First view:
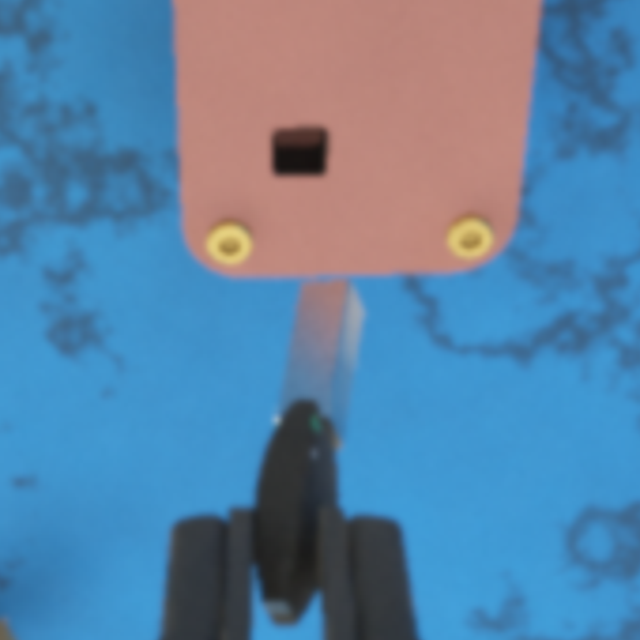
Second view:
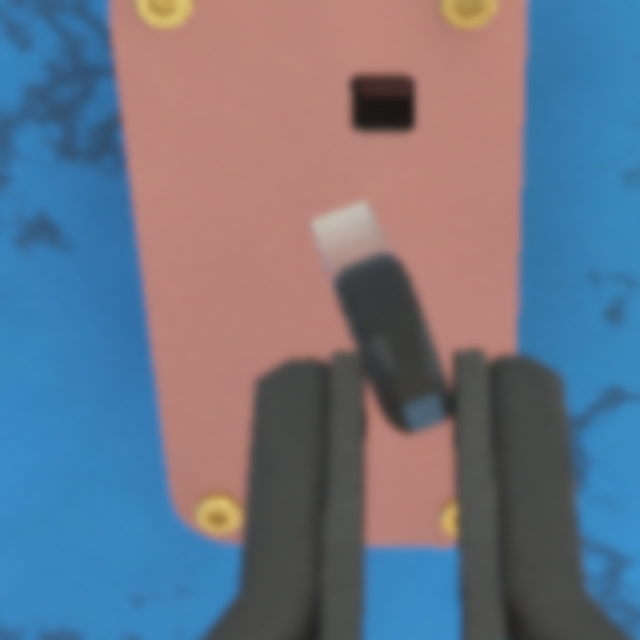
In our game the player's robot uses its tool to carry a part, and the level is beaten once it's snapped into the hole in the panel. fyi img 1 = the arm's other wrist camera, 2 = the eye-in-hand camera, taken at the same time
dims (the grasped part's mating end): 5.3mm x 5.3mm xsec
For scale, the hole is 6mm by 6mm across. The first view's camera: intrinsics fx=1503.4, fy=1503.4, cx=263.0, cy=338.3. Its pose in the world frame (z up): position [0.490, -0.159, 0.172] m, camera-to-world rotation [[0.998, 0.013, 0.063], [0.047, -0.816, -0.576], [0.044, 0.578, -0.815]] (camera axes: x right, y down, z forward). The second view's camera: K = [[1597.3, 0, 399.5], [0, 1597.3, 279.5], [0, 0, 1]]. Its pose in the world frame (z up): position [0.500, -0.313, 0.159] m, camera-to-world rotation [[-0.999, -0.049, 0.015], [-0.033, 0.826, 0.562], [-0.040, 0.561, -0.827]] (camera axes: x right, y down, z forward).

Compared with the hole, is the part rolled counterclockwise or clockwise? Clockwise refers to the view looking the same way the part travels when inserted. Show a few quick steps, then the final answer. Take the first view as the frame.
Across its tip, its midline runs from (306, 298) to (357, 294)
Matched to the hole, that would run from (305, 293) to (358, 299)
So it's rolled about 17° counterclockwise
Answer: Counterclockwise
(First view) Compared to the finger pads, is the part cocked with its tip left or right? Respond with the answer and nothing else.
Right
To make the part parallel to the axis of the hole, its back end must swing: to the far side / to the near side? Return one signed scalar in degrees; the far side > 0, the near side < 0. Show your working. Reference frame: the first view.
Tip at (332, 296)
30 mm back along its center line: (288, 557)
If it were straight, that would be at (361, 497)
The difference has a component of 64.9 px to the far side
At about 8.7 px/mm, that's 64.9 / 8.7 = 7.5 mm
Its back end leans asin(7.5 / 30) = 14° that way, so its tip points to the near side
Answer: -14
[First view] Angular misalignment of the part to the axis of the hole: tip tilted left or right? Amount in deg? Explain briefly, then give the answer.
Tip at (332, 296)
30 mm back along its center line: (288, 557)
If it were straight, that would be at (361, 497)
The difference has a component of 81.6 px left
At about 11.75 px/mm, that's 81.6 / 11.75 = 6.9 mm
Its back end leans asin(6.9 / 30) = 13° that way, so its tip points right
Answer: 13 degrees right
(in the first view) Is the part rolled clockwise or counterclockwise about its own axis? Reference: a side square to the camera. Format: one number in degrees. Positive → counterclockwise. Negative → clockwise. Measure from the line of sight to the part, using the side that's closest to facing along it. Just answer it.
+22
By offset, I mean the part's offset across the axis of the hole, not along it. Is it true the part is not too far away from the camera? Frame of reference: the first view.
No
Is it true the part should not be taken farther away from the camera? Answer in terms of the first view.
Yes
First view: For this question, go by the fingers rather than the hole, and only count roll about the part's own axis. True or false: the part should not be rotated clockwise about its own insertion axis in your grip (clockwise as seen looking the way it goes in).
False
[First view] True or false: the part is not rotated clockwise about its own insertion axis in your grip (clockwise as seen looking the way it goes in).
True
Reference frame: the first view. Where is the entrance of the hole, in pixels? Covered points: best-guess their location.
(300, 152)
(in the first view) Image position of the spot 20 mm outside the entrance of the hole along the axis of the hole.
(312, 245)
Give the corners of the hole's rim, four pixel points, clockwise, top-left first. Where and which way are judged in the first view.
(274, 129), (327, 128), (325, 174), (273, 176)
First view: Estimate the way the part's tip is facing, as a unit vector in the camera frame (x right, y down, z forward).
[0.15, -0.78, 0.61]
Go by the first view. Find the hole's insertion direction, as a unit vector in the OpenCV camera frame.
[-0.04, -0.58, 0.81]
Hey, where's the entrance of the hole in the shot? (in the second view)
(382, 103)
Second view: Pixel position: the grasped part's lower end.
(348, 239)
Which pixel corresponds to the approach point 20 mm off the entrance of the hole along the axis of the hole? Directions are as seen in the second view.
(371, 212)
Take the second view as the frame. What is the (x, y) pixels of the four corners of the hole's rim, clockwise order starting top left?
(350, 76), (413, 76), (413, 131), (352, 130)
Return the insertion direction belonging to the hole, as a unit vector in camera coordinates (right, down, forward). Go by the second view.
[0.04, -0.56, 0.83]
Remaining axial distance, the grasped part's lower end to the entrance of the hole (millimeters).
26.9 mm
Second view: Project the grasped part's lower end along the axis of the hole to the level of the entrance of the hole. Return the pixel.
(366, 88)
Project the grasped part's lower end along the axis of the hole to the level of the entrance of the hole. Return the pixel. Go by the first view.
(313, 165)
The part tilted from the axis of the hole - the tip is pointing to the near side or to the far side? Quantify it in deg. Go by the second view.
18 degrees to the far side
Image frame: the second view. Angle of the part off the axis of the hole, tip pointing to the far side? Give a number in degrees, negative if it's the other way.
+18
